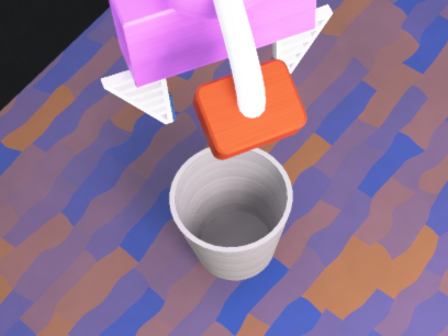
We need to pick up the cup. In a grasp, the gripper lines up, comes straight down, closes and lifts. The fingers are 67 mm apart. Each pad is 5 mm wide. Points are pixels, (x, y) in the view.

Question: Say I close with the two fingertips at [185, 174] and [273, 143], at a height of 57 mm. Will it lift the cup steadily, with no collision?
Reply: No.
